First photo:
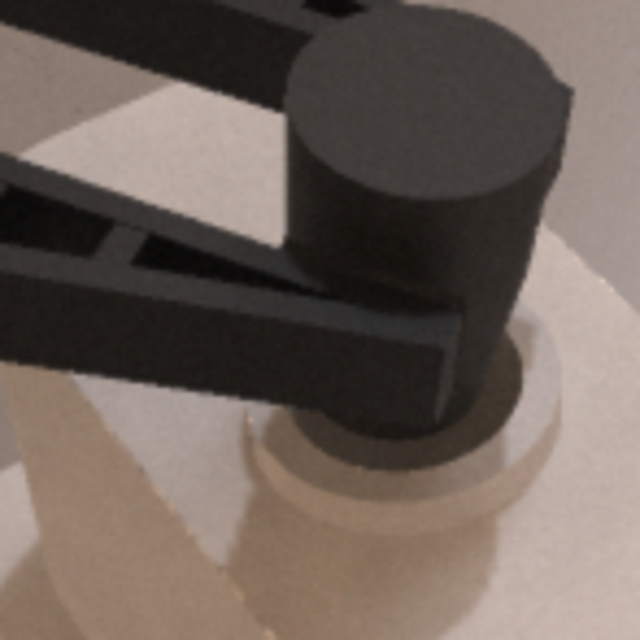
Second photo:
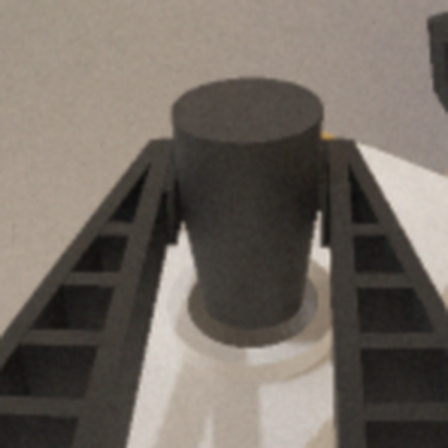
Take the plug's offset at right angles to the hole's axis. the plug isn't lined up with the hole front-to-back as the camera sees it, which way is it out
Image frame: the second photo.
forward, toward the camera
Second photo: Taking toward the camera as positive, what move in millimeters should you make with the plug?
-0.9 mm
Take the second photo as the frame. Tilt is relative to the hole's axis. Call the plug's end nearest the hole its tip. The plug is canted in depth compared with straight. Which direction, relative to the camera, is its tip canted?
Toward the camera
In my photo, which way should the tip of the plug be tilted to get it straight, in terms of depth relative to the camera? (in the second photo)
Away from the camera
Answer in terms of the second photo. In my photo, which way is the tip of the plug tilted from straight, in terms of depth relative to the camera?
Toward the camera
